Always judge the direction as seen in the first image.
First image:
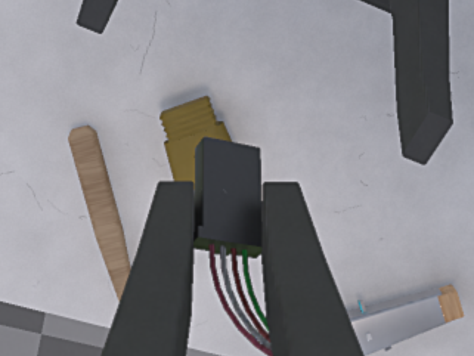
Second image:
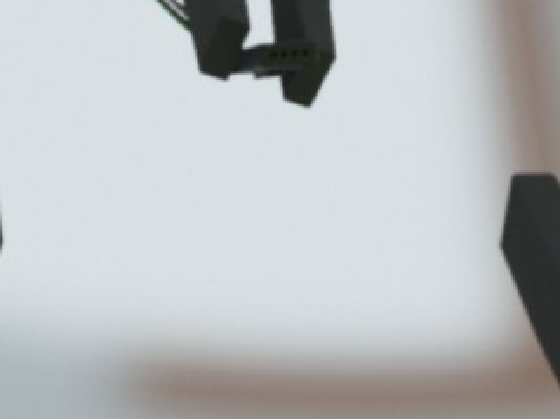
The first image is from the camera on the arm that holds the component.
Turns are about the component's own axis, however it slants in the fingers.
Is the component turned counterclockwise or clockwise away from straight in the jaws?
clockwise

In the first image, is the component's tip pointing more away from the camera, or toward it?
away
